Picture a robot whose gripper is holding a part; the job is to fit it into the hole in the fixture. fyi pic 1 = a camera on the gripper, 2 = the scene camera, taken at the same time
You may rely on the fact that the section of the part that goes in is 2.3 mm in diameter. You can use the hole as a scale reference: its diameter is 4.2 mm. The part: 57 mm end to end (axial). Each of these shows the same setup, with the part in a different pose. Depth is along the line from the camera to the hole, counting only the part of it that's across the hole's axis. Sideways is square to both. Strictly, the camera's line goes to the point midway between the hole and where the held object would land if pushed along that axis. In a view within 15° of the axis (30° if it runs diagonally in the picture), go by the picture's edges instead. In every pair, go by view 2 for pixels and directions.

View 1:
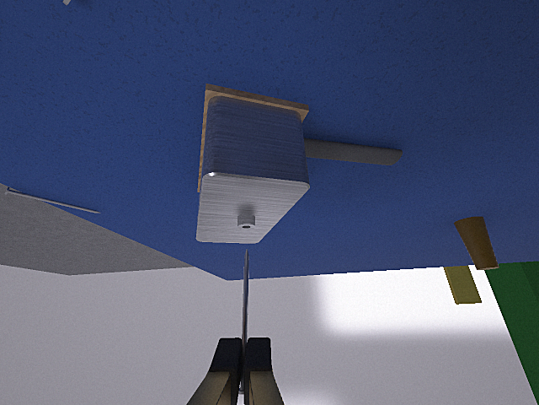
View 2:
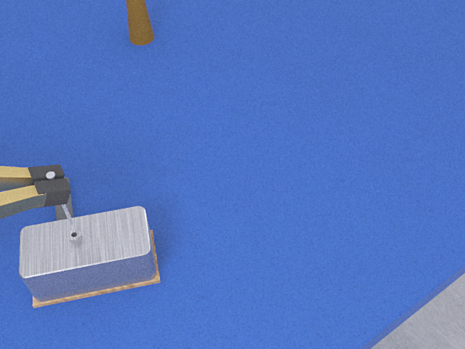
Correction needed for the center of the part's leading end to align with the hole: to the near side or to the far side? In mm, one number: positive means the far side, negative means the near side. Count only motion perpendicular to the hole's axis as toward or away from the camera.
0.0

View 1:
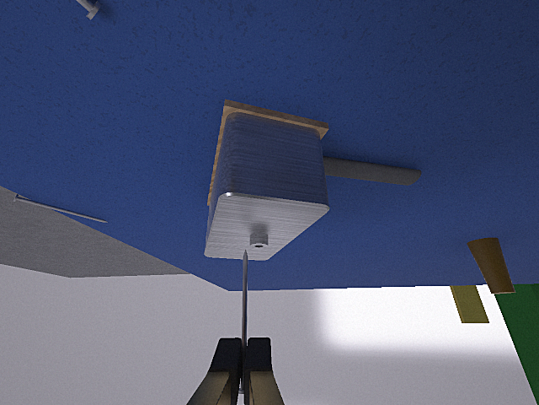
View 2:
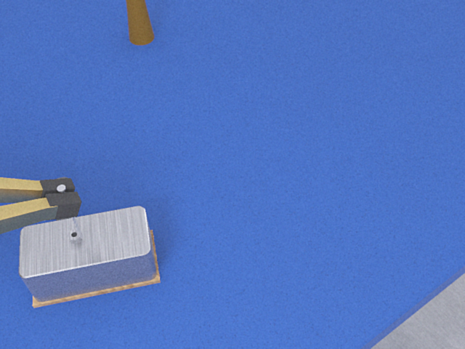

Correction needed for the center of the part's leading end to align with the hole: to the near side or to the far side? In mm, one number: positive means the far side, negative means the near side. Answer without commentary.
6.7
